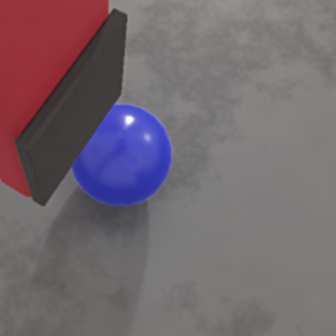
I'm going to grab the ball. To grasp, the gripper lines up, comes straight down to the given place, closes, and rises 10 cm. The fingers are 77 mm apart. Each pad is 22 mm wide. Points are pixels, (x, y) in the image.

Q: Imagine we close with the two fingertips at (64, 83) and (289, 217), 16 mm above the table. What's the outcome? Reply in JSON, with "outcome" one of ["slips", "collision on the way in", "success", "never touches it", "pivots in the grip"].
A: {"outcome": "success"}
